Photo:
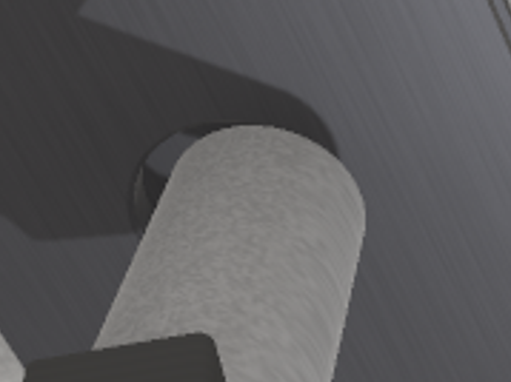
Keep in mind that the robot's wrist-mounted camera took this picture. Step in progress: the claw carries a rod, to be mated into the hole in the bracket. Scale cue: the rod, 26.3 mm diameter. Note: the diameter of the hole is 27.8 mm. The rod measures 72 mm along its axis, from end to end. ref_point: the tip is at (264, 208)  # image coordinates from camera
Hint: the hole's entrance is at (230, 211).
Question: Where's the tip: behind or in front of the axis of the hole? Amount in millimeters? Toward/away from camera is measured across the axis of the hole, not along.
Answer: in front, 6.2 mm
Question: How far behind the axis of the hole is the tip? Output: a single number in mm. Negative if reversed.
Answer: -6.2
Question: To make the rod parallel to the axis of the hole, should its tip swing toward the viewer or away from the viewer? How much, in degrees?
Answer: away, 5°
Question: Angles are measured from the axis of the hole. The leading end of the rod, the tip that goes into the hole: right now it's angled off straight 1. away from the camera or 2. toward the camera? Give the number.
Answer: 2
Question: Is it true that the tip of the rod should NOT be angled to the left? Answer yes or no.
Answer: no
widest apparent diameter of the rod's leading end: 201 px
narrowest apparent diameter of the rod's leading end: 154 px
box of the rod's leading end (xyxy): [169, 126, 365, 285]
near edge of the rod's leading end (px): (277, 128)
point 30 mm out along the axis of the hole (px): (205, 348)
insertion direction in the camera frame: [0.22, -0.47, 0.85]
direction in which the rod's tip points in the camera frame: [0.33, -0.52, 0.79]
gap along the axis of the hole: 7.3 mm
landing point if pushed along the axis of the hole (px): (268, 179)
